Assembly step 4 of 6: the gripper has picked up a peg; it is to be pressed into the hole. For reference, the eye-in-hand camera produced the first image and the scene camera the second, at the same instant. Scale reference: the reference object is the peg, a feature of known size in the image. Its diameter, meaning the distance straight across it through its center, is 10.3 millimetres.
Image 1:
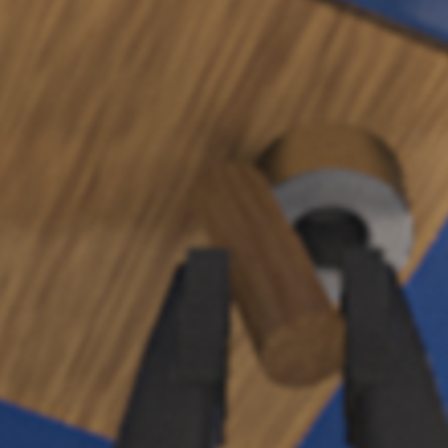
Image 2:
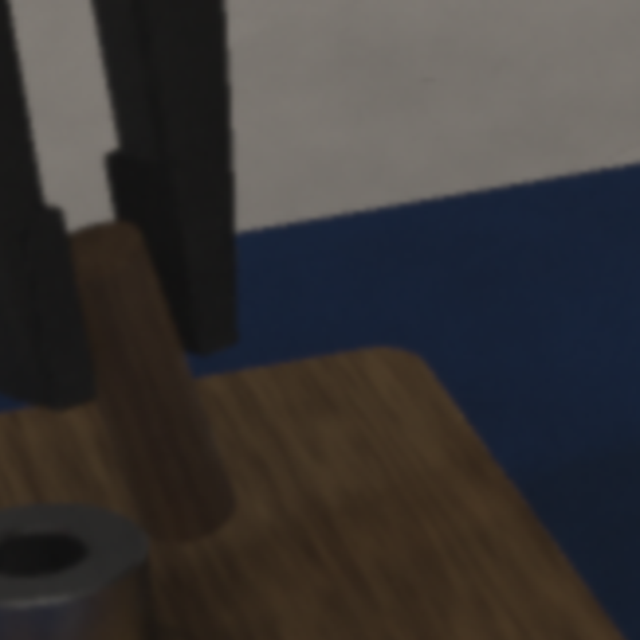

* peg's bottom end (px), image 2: [189, 512]
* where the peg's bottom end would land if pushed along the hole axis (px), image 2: [191, 536]
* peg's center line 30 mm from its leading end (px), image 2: [106, 288]
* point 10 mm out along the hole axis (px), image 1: [332, 284]
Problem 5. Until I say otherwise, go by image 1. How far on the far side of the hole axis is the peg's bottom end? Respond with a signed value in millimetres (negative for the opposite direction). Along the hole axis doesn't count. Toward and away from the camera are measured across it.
-9.6
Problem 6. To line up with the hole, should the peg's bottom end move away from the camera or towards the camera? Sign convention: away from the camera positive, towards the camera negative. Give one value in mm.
9.6
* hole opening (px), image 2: [35, 550]
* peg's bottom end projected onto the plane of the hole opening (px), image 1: [232, 184]
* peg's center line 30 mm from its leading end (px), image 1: [294, 327]
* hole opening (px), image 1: [329, 241]
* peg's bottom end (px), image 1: [231, 196]
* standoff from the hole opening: 2.9 mm
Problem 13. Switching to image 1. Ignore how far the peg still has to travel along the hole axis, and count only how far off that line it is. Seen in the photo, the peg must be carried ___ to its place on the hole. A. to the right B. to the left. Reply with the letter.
A
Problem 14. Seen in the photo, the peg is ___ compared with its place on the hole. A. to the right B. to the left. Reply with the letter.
B
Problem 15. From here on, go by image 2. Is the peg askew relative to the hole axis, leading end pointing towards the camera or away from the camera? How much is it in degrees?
away, 11 degrees
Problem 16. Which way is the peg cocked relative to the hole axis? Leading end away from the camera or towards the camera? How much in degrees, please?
away, 11 degrees
